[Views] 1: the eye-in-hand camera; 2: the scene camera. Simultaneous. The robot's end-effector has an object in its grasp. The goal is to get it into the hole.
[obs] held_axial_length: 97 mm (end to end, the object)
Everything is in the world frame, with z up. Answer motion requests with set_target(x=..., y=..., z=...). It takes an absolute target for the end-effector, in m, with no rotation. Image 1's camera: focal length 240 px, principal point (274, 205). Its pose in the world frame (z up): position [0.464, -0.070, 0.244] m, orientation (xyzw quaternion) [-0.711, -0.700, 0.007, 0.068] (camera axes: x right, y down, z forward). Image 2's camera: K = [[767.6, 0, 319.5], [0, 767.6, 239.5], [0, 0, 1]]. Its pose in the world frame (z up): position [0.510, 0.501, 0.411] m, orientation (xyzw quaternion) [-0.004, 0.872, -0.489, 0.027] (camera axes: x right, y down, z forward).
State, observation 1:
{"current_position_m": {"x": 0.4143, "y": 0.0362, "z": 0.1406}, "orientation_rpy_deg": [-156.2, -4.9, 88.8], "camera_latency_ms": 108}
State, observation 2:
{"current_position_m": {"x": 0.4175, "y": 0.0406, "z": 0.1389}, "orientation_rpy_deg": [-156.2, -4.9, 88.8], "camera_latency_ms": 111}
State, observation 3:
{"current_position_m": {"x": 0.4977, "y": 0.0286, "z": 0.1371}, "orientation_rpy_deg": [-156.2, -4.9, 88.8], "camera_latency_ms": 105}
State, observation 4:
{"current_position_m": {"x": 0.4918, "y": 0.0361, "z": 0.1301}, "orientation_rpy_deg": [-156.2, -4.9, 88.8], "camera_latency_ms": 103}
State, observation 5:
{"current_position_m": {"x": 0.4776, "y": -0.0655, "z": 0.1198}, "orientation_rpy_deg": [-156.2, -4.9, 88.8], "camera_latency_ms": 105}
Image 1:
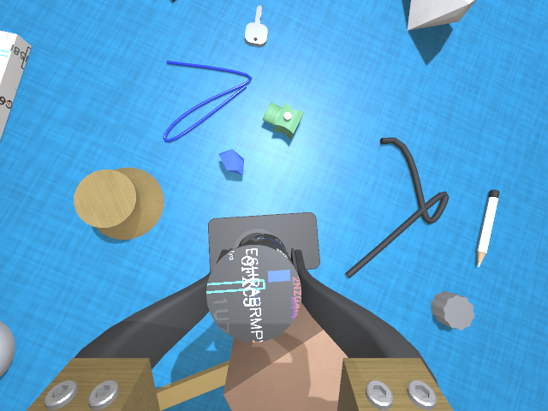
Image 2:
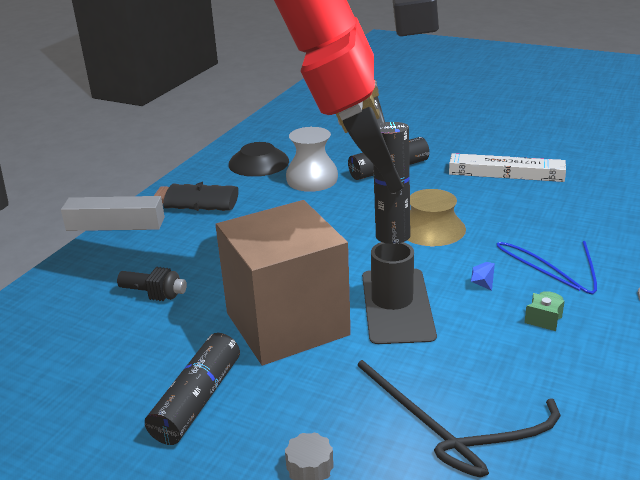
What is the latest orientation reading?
[-156.2, -4.9, 88.8]
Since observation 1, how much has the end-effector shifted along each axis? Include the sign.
{"x": 0.0633, "y": -0.1017, "z": -0.0208}
